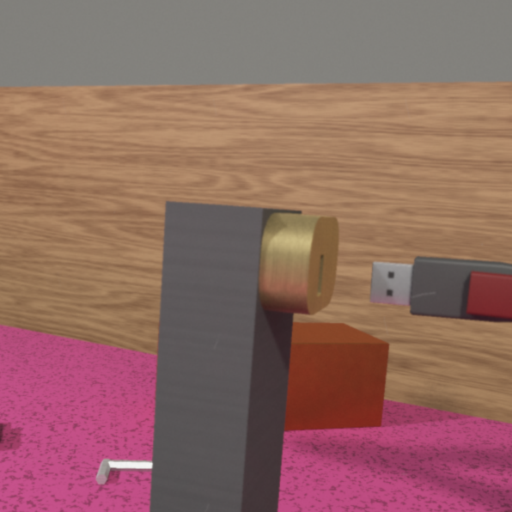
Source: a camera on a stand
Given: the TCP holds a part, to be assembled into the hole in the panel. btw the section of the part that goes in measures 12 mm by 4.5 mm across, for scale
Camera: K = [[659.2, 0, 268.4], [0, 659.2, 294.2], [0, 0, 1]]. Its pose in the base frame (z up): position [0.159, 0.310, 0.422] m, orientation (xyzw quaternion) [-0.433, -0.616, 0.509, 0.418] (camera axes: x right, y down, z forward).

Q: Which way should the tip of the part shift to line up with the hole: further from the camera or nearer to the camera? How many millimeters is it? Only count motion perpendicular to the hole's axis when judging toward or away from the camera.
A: 1 mm nearer

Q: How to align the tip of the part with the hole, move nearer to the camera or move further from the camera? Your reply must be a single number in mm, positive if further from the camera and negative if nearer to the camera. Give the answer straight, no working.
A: -1

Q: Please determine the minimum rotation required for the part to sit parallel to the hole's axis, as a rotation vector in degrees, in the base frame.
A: [-1, 0, -2]

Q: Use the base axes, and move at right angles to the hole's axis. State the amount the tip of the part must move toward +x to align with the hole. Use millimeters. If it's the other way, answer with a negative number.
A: 1

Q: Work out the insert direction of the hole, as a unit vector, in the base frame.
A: [0.00, -1.00, 0.00]

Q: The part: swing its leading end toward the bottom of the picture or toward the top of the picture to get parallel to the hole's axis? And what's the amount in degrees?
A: 1 degree up
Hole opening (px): (320, 275)
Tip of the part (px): (371, 281)
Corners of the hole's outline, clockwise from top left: (320, 254), (324, 253), (320, 294), (317, 296)
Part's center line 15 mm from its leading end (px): (422, 285)
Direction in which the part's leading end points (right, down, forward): [-0.97, -0.08, 0.24]
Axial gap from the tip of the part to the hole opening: 16 mm
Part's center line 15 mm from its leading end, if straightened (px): (422, 287)
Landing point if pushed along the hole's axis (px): (321, 276)
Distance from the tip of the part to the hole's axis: 1 mm
